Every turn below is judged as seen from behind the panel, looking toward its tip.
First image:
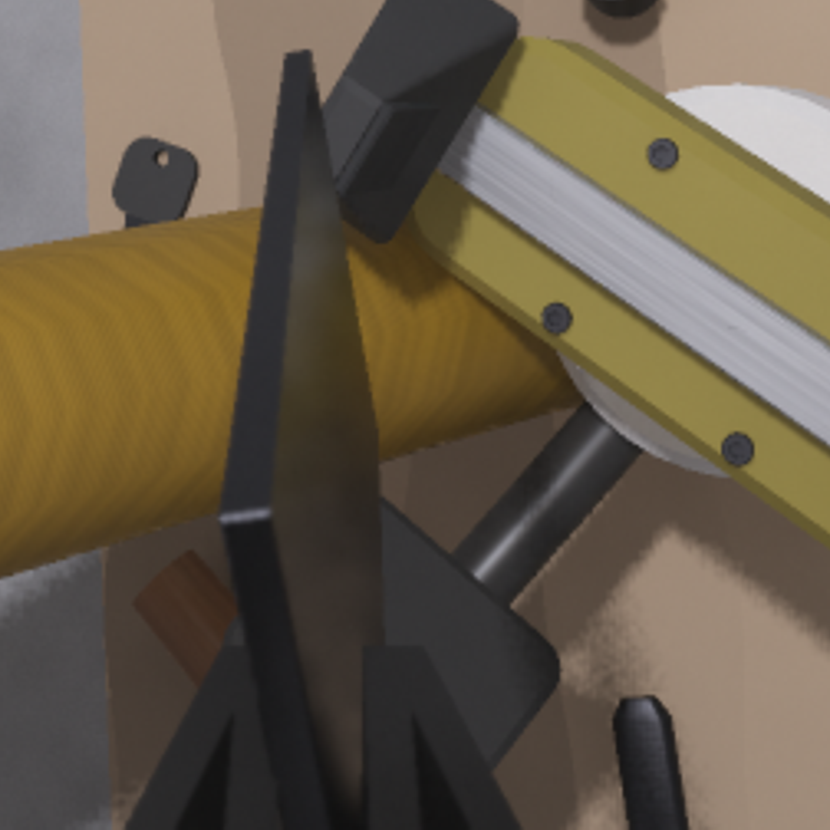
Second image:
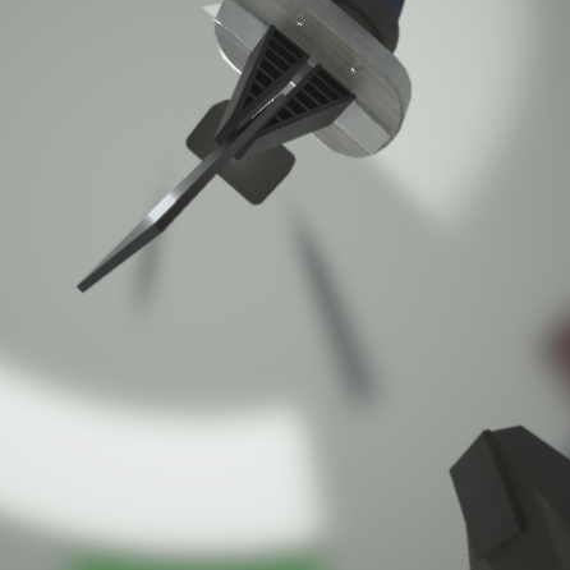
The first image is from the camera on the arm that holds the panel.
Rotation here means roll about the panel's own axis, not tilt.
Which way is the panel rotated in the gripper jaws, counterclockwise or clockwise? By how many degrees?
9° counterclockwise
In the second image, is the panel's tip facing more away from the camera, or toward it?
Toward
